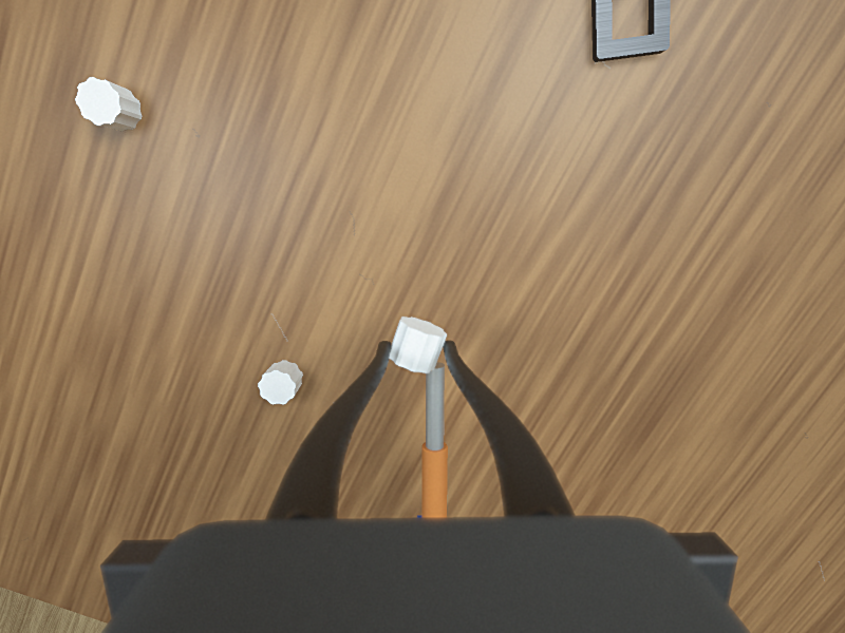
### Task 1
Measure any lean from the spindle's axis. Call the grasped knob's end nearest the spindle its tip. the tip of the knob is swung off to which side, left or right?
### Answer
left
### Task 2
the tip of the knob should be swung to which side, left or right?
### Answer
right
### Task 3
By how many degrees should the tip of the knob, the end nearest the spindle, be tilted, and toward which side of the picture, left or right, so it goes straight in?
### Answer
19° to the right
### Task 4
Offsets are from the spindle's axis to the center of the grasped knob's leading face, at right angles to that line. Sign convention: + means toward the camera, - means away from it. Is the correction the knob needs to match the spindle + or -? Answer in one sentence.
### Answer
The correction is -.
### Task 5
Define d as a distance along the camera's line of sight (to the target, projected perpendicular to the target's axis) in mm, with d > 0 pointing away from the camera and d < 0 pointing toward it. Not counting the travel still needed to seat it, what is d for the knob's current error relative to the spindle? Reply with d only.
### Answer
-5.3
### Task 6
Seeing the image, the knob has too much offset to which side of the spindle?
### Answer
The left
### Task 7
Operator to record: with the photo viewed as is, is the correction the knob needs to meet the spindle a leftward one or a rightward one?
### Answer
Rightward
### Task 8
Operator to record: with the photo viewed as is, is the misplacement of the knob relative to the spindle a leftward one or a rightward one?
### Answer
Leftward
